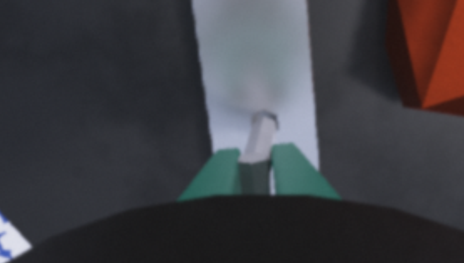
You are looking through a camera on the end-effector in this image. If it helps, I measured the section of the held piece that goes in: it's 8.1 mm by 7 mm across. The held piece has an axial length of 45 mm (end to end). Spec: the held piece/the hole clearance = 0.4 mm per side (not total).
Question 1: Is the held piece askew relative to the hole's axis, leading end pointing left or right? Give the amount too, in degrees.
Right, 5°
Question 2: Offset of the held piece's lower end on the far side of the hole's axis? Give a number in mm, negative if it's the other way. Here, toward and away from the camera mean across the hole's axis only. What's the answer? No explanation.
0.0
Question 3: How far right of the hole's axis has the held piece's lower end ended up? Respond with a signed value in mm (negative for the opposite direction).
0.0
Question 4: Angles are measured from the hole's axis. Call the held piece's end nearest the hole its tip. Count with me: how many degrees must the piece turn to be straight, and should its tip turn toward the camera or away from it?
4 degrees, toward the camera.
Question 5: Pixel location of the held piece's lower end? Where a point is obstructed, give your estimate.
(265, 128)
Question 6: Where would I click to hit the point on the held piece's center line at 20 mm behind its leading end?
(260, 147)
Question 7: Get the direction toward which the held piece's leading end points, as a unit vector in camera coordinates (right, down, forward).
[0.12, -0.28, 0.95]
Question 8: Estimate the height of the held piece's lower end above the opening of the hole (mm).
3.7 mm
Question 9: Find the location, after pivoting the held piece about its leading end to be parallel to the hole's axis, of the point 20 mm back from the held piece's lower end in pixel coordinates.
(266, 151)
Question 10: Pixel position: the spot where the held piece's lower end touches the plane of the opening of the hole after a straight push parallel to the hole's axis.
(264, 124)
